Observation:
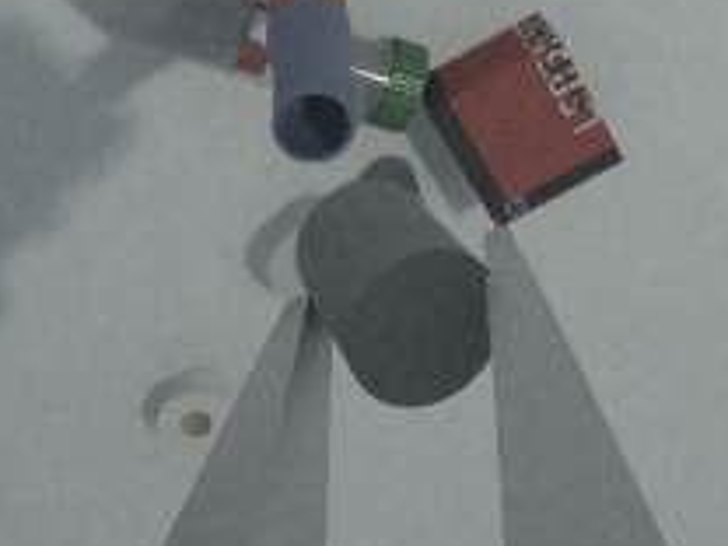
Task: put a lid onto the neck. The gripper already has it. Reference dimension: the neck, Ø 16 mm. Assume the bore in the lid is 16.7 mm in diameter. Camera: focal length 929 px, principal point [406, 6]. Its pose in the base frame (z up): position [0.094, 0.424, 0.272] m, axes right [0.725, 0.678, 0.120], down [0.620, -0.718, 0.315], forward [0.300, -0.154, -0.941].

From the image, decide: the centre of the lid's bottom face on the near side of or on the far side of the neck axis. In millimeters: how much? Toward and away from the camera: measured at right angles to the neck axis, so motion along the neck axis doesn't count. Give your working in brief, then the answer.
Leading end at [363, 245], neck at [314, 126]
Gap along the axis ≈ 44.9 mm
Pushed straight on, it lands at [344, 113]
Its miss has a component of 9.7 px to the near side
Scale that way ≈ 4.82 px/mm
Offset = 9.7 / 4.82 = 2.0 mm
=> 2.0 mm to the near side
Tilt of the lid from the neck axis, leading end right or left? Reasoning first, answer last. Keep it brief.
Leading end at [363, 245]
20 mm back along its center line: [413, 310]
If it were straight, that would be at [375, 336]
The difference has a component of 40.0 px right
At about 8.13 px/mm, that's 40.0 / 8.13 = 4.9 mm
Its rear end leans asin(4.9 / 20) = 14° that way, so its leading end points left
=> Left
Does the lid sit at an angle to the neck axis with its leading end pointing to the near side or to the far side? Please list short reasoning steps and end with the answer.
Leading end at [363, 245]
20 mm back along its center line: [413, 310]
If it were straight, that would be at [375, 336]
The difference has a component of 16.5 px to the near side
At about 6.8 px/mm, that's 16.5 / 6.8 = 2.4 mm
Its rear end leans asin(2.4 / 20) = 7° that way, so its leading end points to the far side
=> Far side
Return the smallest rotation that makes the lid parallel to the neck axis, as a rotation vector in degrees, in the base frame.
[15, -5, 0]
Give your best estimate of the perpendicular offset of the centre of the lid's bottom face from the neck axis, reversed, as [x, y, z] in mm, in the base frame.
[-2.6, -5.7, 0.0]
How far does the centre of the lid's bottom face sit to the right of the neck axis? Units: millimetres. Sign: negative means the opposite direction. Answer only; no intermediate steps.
+5.9
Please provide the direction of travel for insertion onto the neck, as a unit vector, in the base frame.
[0.00, 0.00, -1.00]
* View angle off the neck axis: 26 deg
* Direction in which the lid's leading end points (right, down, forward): [-0.35, -0.16, 0.92]
